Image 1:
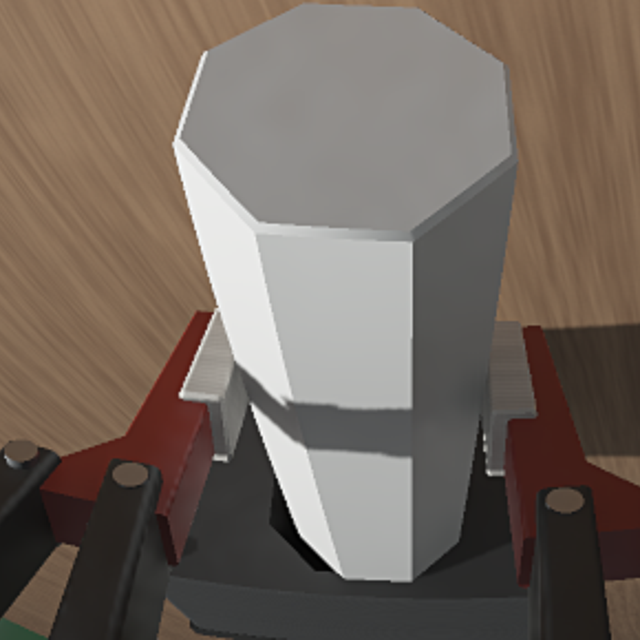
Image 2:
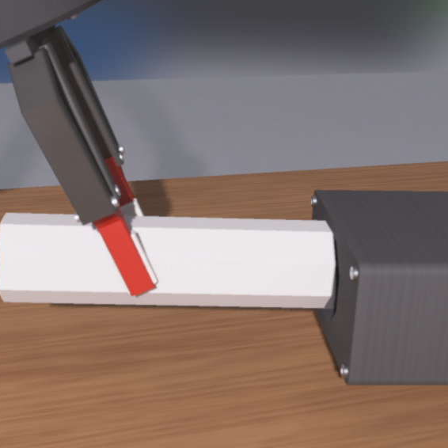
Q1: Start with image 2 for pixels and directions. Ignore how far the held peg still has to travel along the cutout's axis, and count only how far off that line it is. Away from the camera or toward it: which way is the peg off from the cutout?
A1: away
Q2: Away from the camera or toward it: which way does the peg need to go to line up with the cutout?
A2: toward
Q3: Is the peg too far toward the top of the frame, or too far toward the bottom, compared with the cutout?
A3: Too far toward the top
